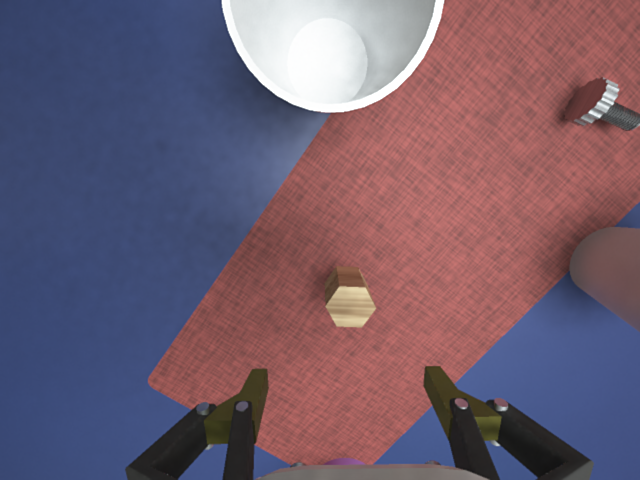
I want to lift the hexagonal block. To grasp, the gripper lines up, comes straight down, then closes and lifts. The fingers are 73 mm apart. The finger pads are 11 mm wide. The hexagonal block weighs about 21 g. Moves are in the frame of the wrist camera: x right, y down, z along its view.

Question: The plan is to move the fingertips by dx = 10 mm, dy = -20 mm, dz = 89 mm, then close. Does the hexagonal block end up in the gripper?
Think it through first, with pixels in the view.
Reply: Open fingertips: (301, 299) and (396, 297)
Their height above the table: 25 mm
Way in: clear.
The fingers overlap it by 16 mm from their tips.
Width at the pads: 35 mm
Once gripped, the pads press on it head-on.
Weight: about 21 g
Center of mass: (348, 294), 1 mm horizontally from the middle of where it's gripped
The pads can hold that.
Answer: Yes.

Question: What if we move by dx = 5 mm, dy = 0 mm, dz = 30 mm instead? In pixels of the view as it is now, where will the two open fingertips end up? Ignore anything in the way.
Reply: (285, 354) and (413, 352)

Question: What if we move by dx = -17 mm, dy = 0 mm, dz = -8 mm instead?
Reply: (226, 387) and (392, 385)

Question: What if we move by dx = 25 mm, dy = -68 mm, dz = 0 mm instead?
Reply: (322, 234) and (478, 231)

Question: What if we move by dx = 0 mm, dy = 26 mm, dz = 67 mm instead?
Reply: (284, 371) and (390, 370)

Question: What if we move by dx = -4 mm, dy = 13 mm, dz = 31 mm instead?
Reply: (270, 375) and (398, 373)

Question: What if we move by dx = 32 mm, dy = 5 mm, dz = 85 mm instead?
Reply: (330, 333) and (427, 332)

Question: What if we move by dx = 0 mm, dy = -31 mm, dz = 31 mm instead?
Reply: (277, 299) and (404, 297)

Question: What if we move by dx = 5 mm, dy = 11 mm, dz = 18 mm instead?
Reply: (284, 384) and (422, 382)
